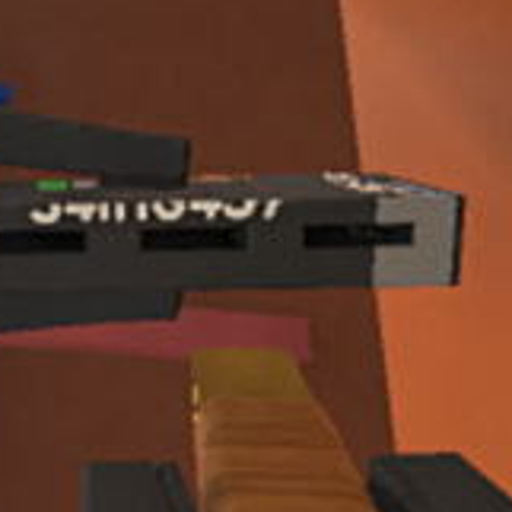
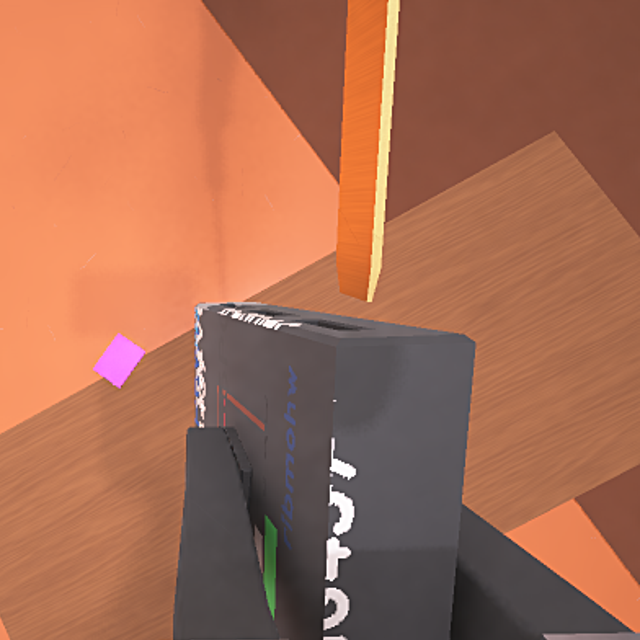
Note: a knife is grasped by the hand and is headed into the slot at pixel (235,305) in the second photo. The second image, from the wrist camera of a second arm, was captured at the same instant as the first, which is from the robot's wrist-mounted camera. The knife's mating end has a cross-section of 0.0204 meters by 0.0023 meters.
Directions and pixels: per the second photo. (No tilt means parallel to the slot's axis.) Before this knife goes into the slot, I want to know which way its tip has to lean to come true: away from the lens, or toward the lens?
Toward the lens
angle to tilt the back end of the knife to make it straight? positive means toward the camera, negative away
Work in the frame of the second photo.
-7°
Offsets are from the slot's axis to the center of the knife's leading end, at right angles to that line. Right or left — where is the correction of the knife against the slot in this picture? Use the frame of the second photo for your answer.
Left
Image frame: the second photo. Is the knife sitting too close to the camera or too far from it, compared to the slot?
Too close
